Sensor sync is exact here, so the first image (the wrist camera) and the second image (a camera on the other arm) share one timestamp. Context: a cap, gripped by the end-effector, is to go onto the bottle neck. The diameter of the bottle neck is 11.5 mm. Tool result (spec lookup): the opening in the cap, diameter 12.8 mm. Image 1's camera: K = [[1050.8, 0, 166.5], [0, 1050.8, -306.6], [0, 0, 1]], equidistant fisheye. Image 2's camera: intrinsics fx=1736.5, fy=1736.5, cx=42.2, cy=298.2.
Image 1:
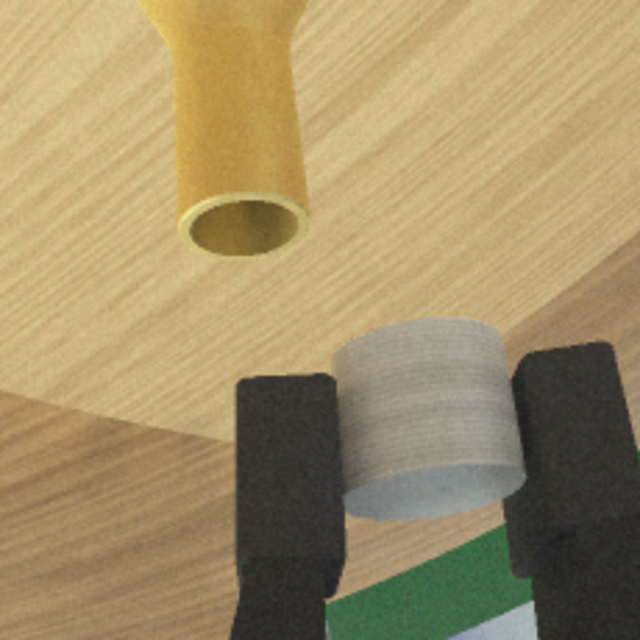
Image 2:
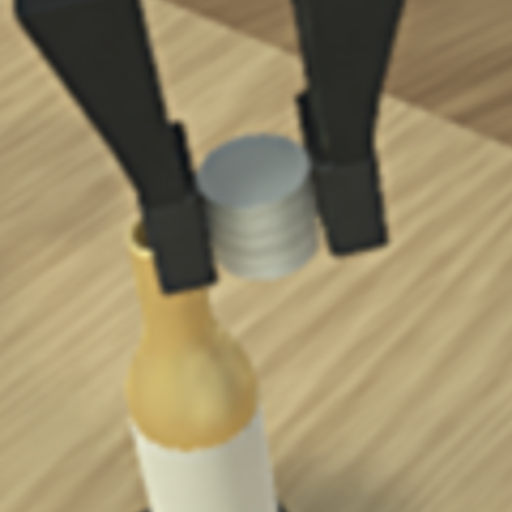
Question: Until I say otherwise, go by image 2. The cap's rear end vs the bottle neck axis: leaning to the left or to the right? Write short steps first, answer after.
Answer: Leading end at (267, 243)
10 mm back along its center line: (257, 194)
If it were straight, that would be at (260, 193)
The difference has a component of 3.0 px to the left
At about 6.88 px/mm, that's 3.0 / 6.88 = 0.4 mm
Its rear end leans asin(0.4 / 10) = 2° that way, so its leading end points to the right
Answer: left
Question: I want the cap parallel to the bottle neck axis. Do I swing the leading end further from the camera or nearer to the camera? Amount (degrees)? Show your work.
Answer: Leading end at (267, 243)
10 mm back along its center line: (257, 194)
If it were straight, that would be at (260, 193)
The difference has a component of 0.0 px further from the camera
At about 4.49 px/mm, that's 0.0 / 4.49 = 0.0 mm
Its rear end leans asin(0.0 / 10) = 0° that way
Answer: 0°
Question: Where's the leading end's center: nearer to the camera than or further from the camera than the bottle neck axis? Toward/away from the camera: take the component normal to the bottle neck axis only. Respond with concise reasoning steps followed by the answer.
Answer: Image 2: leading end at (267, 243), bottle neck at (161, 231)
Image 1: leading end at (416, 353), bottle neck at (244, 229)
Let g be the gap along the axis, d the offset away from image 2's camera, and s the offset to the right in image 2
s ≈ 15.8 mm
In image 2 it looks -4.8 mm out along the axis: 0.75 g + 0.66 d - 0.03 s = -4.8
In image 1 it looks 14.1 mm out along the axis: 0.85 g - 0.53 d + 0.02 s = 14.1
Solving: g = 7.1 mm, d = -14.6 mm
Answer: nearer
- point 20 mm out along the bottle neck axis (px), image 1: (259, 440)
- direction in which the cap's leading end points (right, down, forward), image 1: [0.03, -0.48, 0.87]
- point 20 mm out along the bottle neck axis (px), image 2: (142, 135)
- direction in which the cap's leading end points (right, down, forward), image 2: [0.23, 0.70, 0.68]
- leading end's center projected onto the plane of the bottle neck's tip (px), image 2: (271, 277)
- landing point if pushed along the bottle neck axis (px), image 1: (405, 291)
